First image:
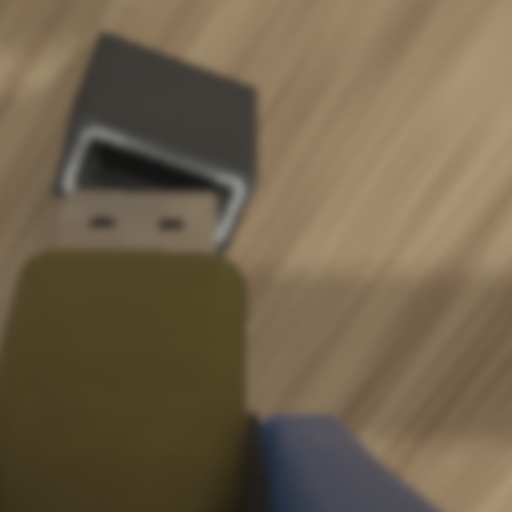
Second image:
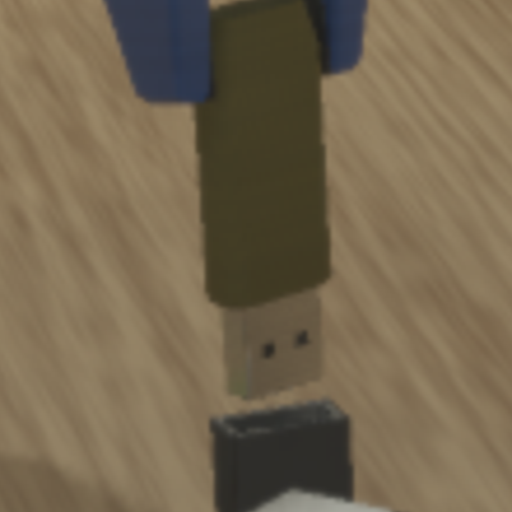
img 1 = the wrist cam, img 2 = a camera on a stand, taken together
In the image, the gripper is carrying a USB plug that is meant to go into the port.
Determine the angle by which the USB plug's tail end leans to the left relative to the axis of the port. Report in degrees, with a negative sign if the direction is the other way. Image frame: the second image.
0
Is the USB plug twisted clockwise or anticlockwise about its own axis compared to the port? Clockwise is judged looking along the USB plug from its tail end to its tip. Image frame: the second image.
anticlockwise
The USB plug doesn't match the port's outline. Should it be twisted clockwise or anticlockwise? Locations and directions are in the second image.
clockwise
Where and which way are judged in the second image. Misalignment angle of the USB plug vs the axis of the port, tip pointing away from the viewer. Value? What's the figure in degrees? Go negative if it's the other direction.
-1
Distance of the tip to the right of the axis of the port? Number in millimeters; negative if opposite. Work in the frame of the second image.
-0.3
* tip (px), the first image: (141, 216)
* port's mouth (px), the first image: (153, 187)
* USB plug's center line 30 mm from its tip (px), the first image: (114, 424)
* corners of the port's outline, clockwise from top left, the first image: (90, 133), (238, 187), (214, 239), (69, 187)
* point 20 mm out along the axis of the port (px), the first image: (137, 312)
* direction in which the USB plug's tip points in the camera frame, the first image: [0.06, -0.52, 0.85]
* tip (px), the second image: (275, 385)
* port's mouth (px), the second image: (280, 418)
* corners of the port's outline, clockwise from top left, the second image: (222, 419), (321, 403), (337, 416), (237, 433)
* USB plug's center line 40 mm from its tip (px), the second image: (255, 61)
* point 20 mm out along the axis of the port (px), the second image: (271, 260)
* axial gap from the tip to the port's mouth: 4.4 mm
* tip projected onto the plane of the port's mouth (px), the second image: (277, 420)
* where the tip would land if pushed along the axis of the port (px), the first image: (144, 191)
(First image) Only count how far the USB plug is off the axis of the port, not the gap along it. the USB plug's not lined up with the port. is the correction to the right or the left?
to the right
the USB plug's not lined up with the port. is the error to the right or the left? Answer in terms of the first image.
to the left
